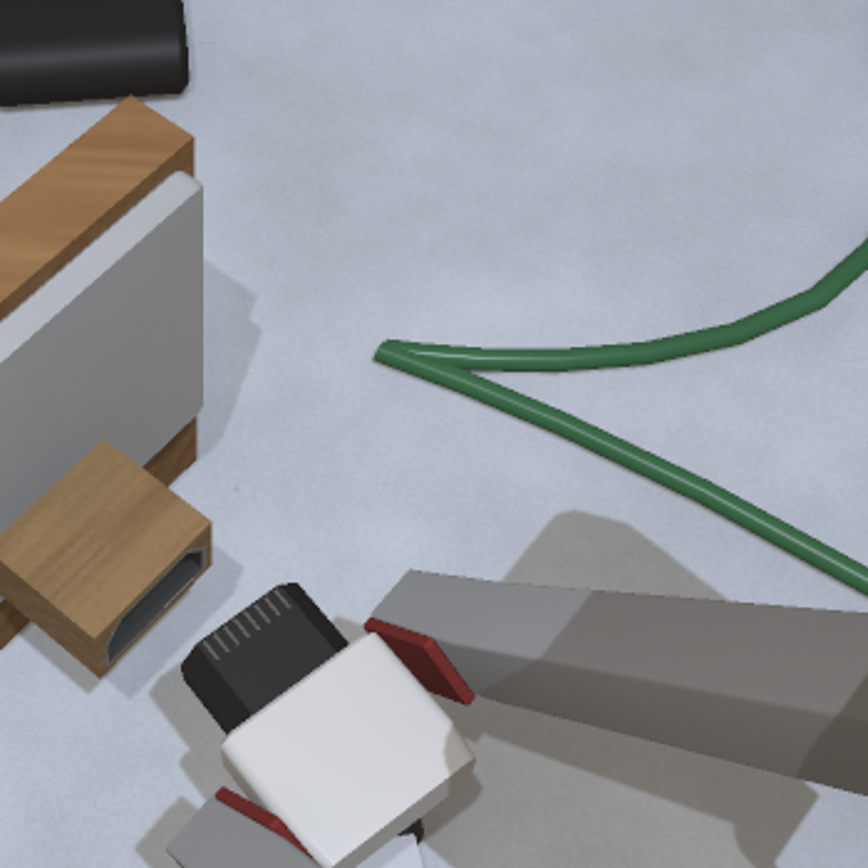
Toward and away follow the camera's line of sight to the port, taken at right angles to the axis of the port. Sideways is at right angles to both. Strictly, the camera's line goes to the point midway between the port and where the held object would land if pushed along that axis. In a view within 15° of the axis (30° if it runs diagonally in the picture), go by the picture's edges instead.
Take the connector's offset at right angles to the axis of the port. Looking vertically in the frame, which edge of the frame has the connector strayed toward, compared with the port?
The top edge

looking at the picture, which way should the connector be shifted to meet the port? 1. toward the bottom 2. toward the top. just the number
1

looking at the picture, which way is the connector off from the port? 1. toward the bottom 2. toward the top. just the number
2

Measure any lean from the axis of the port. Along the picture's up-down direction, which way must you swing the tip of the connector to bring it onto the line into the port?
Downward

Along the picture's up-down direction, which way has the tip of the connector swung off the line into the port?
Upward

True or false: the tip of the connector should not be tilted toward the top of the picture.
True

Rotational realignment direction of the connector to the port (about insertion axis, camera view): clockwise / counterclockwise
clockwise

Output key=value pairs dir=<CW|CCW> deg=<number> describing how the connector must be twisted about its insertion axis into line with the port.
dir=CW deg=5

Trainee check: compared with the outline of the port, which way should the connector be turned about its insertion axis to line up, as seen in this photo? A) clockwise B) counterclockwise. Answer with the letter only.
A

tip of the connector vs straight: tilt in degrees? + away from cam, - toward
+3°

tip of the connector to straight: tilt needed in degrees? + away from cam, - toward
-3°

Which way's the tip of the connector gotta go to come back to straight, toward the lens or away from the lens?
Toward

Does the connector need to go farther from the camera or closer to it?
Farther from the camera, by 12.5 mm.

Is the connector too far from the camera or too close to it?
Too close to the camera, by 12.5 mm.

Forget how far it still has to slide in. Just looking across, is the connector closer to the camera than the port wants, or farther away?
closer
